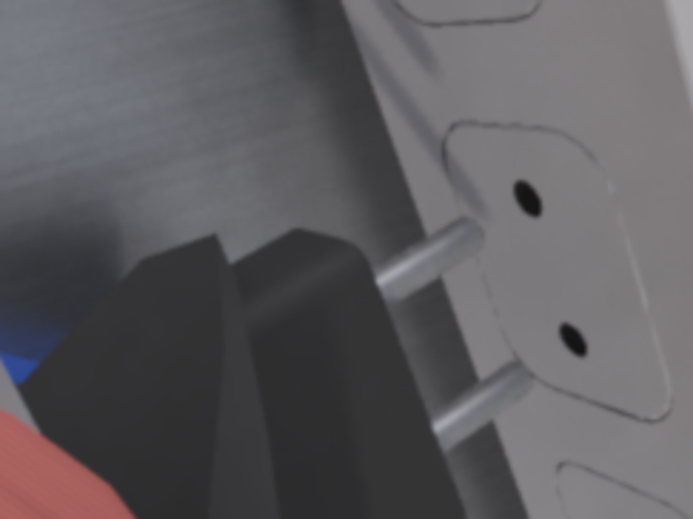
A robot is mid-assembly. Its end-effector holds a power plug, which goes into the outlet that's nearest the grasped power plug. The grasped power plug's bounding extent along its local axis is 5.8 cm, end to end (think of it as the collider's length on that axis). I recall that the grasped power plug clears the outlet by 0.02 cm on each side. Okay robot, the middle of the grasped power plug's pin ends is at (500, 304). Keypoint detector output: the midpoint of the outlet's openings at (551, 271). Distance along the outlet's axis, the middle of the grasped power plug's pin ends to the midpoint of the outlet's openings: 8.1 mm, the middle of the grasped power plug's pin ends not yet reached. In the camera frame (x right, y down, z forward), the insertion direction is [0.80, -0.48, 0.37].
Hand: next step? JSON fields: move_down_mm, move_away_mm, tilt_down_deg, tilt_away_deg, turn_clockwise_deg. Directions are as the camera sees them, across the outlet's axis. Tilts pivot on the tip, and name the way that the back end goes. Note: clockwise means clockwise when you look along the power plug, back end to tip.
{"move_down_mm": 0.0, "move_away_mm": 0.1, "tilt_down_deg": 0, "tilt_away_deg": 0, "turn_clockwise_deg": 0}
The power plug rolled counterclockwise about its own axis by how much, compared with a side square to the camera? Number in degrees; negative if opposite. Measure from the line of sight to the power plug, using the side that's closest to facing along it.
-29
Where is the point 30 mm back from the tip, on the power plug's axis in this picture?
(286, 442)
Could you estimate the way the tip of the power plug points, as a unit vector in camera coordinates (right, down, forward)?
[0.80, -0.47, 0.37]
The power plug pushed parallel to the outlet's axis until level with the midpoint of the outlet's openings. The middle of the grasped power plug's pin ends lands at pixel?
(551, 271)
